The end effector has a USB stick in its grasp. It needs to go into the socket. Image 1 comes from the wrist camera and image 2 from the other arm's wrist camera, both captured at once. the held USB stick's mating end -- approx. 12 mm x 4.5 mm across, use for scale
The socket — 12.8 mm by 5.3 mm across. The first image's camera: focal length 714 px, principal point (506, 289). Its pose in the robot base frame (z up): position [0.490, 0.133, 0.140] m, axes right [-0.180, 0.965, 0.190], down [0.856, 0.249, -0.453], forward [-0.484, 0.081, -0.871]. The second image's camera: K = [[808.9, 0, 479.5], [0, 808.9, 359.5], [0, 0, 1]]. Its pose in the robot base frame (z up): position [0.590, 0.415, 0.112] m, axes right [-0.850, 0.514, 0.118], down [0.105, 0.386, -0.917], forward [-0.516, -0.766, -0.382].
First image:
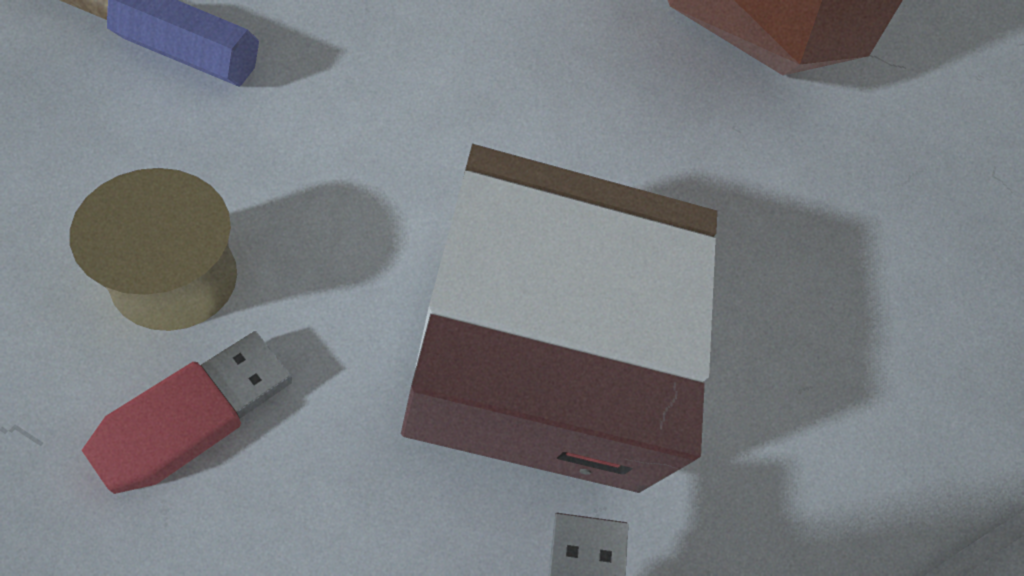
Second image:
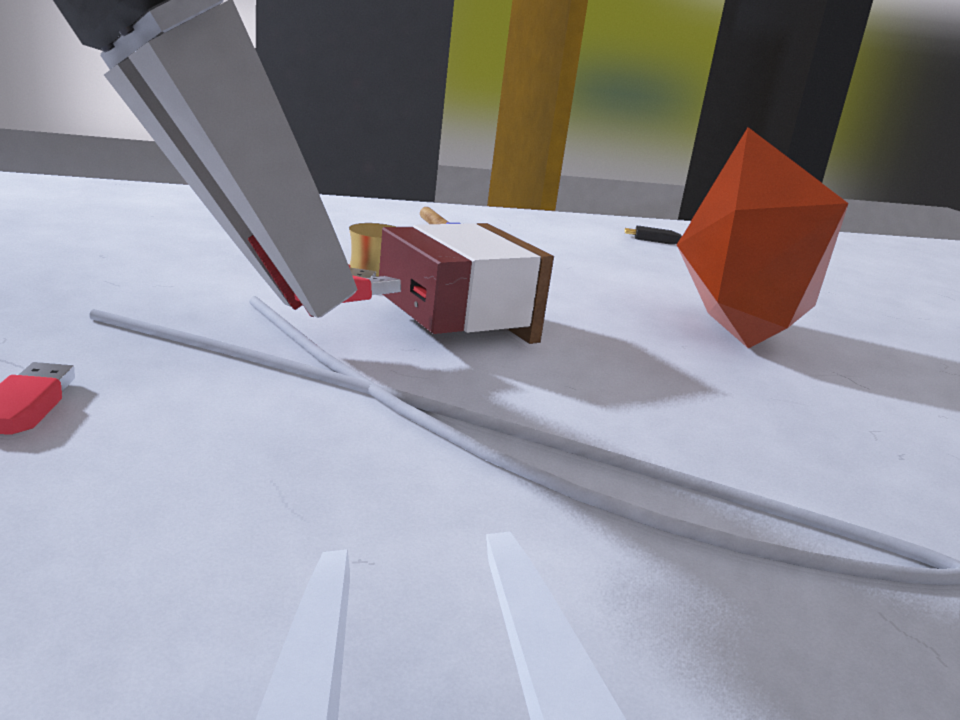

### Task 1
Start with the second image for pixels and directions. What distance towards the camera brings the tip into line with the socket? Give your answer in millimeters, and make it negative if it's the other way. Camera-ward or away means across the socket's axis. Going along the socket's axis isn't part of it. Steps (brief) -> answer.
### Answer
The second image: tip at (393, 283), socket at (418, 290)
The first image: tip at (590, 519), socket at (594, 463)
Let g be the gap along the axis, d the offset away from the second image's camera, and s the offset downward in the second image
s ≈ -2.8 mm
In the second image it looks 8.8 mm out along the axis: 0.89 g + 0.46 d = 8.8
In the first image it looks 0.6 mm across the axis (right is positive): -1.0 d + 0.08 s = 0.6
Solving: g = 10.3 mm, d = -0.8 mm
So: -0.8
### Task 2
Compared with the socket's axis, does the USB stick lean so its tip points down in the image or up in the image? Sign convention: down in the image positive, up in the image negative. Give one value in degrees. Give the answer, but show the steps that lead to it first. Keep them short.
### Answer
Tip at (393, 283)
10 mm back along its center line: (368, 286)
If it were straight, that would be at (367, 285)
The difference has a component of 1.3 px down in the image
At about 2.84 px/mm, that's 1.3 / 2.84 = 0.5 mm
Its tail end leans asin(0.5 / 10) = 3° that way, so its tip points up in the image
So: -3
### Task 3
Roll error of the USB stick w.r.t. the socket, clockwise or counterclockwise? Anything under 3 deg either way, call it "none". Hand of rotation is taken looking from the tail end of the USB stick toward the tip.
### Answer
counterclockwise
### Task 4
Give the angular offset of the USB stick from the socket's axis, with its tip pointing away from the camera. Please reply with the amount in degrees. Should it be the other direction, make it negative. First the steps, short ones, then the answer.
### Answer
If it were straight, the USB stick would be seen about 64° from end-on
It's seen about 62° from end-on
Its tail end leans 64 - 62 = 2° towards the camera, so its tip points away from the camera
So: 2
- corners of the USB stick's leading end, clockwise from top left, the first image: (555, 511), (628, 522), (625, 526), (554, 516)
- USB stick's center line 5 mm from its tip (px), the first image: (588, 551)
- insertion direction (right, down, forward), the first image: [0.18, -0.86, 0.48]
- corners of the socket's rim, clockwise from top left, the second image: (410, 277), (426, 288), (425, 302), (409, 291)
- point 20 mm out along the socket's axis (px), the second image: (367, 293)
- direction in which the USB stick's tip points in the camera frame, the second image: [0.83, -0.15, 0.54]
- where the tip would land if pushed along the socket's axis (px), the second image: (418, 282)
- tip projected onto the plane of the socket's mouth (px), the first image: (598, 459)
